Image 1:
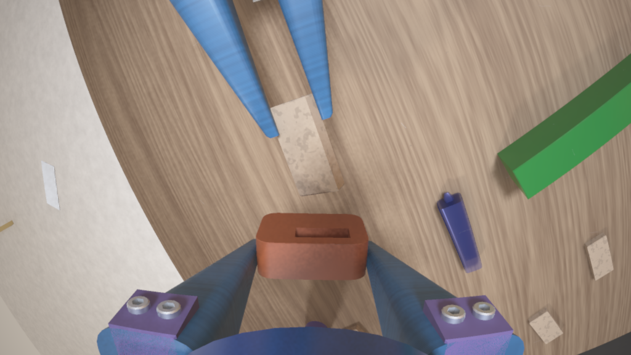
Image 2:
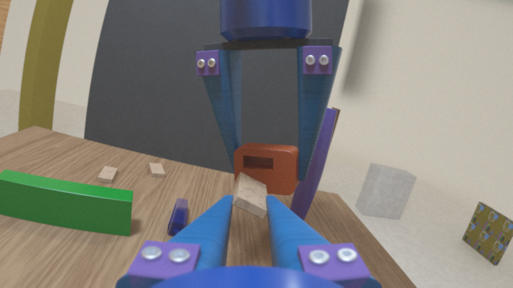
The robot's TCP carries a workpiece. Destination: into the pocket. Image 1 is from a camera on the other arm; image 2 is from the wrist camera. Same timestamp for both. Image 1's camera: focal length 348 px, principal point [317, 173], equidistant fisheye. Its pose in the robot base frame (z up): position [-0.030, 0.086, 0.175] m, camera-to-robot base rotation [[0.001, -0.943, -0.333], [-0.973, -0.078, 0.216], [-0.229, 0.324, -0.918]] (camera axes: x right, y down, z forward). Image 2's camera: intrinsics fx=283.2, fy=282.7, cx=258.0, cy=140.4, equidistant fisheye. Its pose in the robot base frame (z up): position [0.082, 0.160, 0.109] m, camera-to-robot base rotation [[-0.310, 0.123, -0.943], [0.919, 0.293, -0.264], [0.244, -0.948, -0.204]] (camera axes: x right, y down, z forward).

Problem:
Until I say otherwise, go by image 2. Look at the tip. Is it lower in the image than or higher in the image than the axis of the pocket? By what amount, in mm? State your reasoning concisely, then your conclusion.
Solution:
Tip at [250, 182], pocket at [258, 163]
Gap along the axis ≈ 15.0 mm
Pushed straight in, it lands at [258, 175]
Its miss has a component of 11.7 px toward the bottom of the picture
Scale that way ≈ 1.37 px/mm
Offset = 11.7 / 1.37 = 8.5 mm
=> 8.5 mm lower
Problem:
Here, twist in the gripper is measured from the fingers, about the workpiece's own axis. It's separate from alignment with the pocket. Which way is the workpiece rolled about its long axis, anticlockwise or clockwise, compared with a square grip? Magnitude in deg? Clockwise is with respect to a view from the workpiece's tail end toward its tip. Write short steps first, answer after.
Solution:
Across its tip, its midline runs from [238, 175] to [262, 188]
Square in the fingers, that would run from [237, 181] to [264, 182]
So it's rolled about 28° clockwise
=> 28° clockwise
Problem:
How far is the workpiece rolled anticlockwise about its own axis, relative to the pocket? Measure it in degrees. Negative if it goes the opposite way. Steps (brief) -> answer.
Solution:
Across its tip, its midline runs from [238, 175] to [262, 188]
Matched to the pocket, that would run from [237, 182] to [264, 182]
So it's rolled about 30° clockwise
=> -30
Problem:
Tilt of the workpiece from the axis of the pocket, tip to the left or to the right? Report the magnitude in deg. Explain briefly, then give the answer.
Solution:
Tip at [250, 182]
30 mm back along its center line: [250, 201]
If it were straight, that would be at [231, 200]
The difference has a component of 17.9 px to the right
At about 1.69 px/mm, that's 17.9 / 1.69 = 10.6 mm
Its tail end leans asin(10.6 / 30) = 21° that way, so its tip points to the left
=> 21° left
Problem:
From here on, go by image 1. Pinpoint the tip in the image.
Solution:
[322, 191]
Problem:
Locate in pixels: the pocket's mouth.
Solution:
[322, 232]
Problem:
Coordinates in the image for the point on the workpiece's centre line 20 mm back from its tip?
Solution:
[305, 146]
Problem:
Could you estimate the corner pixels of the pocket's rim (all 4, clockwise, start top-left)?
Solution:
[296, 227], [348, 228], [350, 237], [294, 237]
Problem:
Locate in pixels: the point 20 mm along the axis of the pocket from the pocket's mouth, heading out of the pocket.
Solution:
[323, 185]
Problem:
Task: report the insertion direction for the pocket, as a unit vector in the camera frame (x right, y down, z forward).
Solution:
[-0.02, 0.97, 0.25]
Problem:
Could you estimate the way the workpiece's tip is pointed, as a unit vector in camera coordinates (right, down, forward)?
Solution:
[0.33, 0.91, 0.25]
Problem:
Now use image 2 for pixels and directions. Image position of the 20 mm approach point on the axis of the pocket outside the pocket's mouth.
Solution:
[247, 172]
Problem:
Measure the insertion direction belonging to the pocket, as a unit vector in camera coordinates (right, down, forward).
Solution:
[0.33, -0.20, 0.92]
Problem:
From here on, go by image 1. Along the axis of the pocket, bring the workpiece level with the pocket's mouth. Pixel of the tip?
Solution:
[321, 224]
